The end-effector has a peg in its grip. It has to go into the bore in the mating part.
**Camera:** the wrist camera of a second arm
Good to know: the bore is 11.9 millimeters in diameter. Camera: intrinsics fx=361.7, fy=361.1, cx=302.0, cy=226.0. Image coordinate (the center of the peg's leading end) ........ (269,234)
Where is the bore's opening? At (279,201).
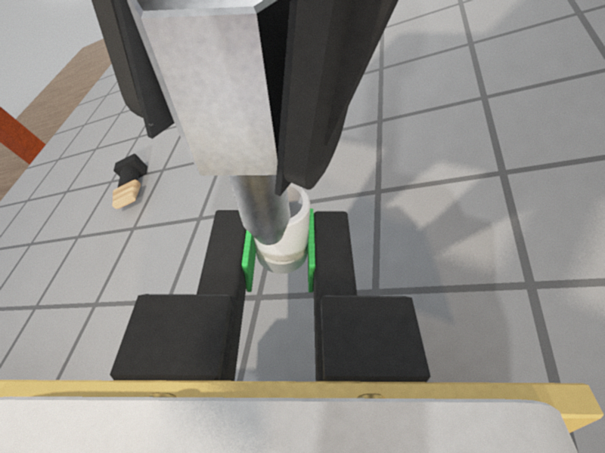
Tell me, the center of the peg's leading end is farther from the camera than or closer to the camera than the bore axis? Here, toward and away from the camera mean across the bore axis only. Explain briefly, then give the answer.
Leading end at (269,234), bore at (279,201)
Gap along the axis ≈ 0.4 mm
Pushed straight in, it lands at (269,234)
Its miss has a component of 32.3 px closer to the camera
Scale that way ≈ 3.28 px/mm
Offset = 32.3 / 3.28 = 9.8 mm
=> closer
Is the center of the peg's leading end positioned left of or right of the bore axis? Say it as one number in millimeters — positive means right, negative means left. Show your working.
Leading end at (269,234), bore at (279,201)
Gap along the axis ≈ 0.4 mm
Pushed straight in, it lands at (269,234)
Its miss has a component of 11.9 px left
Scale that way ≈ 4.18 px/mm
Offset = 11.9 / 4.18 = 2.8 mm
=> -2.8
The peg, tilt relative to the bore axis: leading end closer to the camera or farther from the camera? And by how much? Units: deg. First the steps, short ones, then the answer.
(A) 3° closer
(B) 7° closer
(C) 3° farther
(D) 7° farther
If it were straight, the peg would be seen about 35° from end-on
It's seen about 38° from end-on
Its rear end leans 38 - 35 = 3° farther from the camera, so its leading end points closer to the camera
=> A
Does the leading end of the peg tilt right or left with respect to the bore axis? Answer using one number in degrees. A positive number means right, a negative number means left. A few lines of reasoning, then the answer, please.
Leading end at (269,234)
30 mm back along its center line: (247,124)
If it were straight, that would be at (258,128)
The difference has a component of 11.4 px left
At about 6.1 px/mm, that's 11.4 / 6.1 = 1.9 mm
Its rear end leans asin(1.9 / 30) = 4° that way, so its leading end points right
=> 4
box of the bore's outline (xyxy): [255, 184, 302, 220]
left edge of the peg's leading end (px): (255,235)
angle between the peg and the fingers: 10°
